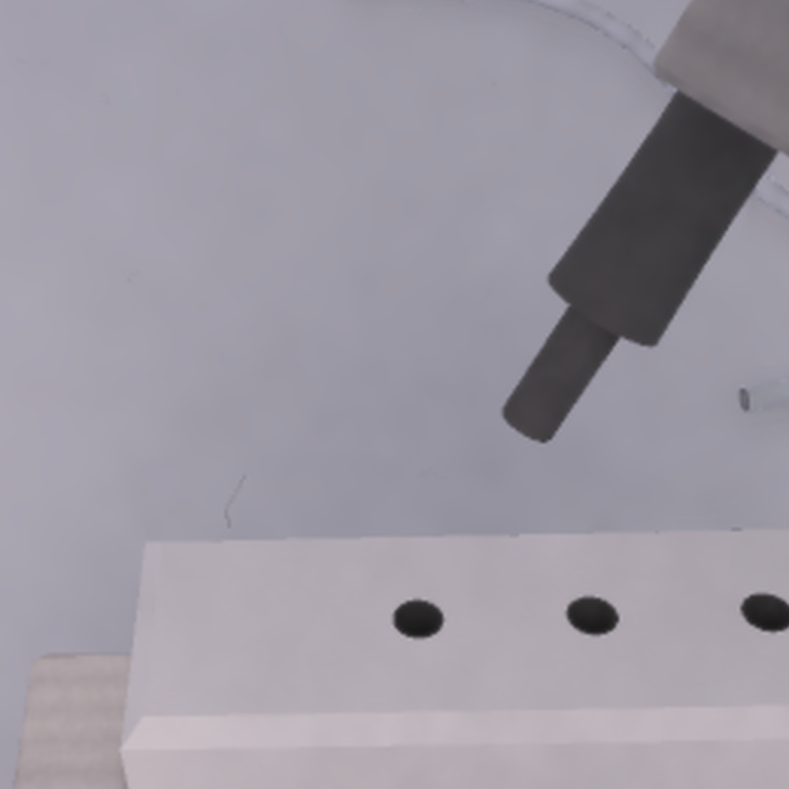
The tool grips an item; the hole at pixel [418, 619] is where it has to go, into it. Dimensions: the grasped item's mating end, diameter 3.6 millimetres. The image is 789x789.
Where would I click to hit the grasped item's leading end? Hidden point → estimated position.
[525, 425]
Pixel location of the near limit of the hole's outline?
[416, 638]
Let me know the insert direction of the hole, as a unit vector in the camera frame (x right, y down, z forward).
[0.03, 0.73, 0.69]
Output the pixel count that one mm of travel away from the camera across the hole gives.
10.1
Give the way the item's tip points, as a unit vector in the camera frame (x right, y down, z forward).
[-0.46, 0.78, 0.44]
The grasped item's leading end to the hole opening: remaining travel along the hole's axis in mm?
21.3 mm
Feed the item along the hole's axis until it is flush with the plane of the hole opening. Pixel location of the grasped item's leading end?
[501, 646]
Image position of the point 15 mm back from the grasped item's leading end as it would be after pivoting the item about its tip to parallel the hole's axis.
[548, 217]
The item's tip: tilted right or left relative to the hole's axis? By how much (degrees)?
Left, 27°
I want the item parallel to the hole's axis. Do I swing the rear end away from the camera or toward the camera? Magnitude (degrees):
Toward, 18°
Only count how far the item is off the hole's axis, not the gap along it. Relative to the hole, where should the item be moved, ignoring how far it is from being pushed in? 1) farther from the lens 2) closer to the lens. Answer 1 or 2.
1
